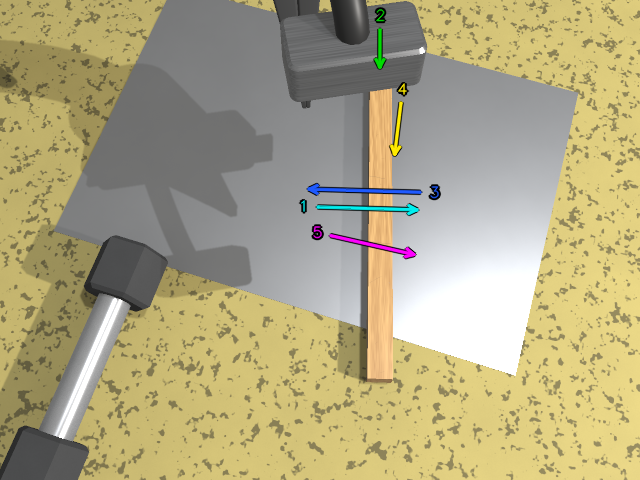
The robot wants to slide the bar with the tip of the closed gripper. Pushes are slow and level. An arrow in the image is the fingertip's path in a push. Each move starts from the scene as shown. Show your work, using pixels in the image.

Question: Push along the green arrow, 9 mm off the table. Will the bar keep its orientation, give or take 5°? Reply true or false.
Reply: Center of mass: (379, 204)
Path: (379, 29) to (379, 67)
The line of the push goes through the center of mass.
That leaves almost no lever to turn it.
Answer: true

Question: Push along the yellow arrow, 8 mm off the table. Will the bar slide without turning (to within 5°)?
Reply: Center of mass: (379, 204)
Path: (400, 102) to (394, 154)
Looking along the push, its line passes 7 mm left of the center of mass.
The fingertip meets that side 83° from head-on, so it slides along it, and the force ends up near the center of mass.
Answer: Yes
